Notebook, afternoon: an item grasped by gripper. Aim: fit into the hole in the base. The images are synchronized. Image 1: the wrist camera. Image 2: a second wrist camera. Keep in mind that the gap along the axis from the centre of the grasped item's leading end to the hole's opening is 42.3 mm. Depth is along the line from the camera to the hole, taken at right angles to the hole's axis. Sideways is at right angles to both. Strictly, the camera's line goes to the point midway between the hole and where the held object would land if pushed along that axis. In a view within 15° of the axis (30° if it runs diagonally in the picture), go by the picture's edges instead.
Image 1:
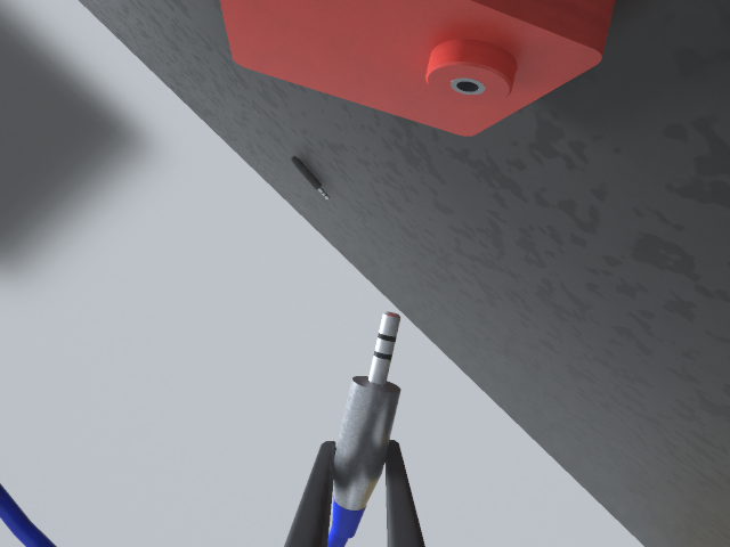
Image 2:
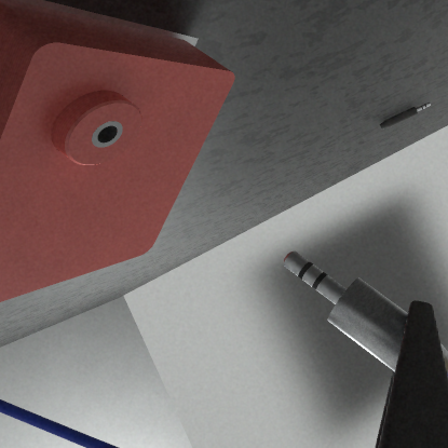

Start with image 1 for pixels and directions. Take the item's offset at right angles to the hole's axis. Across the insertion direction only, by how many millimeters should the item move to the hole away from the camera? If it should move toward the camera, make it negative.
-6.0 mm

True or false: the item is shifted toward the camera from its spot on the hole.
False

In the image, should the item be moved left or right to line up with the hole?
Right

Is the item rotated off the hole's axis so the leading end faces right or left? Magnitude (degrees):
0 deg
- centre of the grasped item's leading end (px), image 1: (392, 313)
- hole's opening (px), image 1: (467, 86)
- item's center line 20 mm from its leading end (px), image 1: (369, 414)
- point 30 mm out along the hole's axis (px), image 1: (430, 253)
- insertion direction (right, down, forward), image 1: [0.22, -0.98, -0.02]
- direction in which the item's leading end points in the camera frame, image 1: [0.22, -0.98, -0.02]
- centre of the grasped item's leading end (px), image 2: (287, 256)
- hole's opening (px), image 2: (107, 134)
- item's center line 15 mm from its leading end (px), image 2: (348, 301)
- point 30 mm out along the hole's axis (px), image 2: (221, 220)
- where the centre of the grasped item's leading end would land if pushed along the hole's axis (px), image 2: (134, 142)
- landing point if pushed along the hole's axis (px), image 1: (441, 96)

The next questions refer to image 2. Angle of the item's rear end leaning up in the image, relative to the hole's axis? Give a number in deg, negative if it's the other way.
0
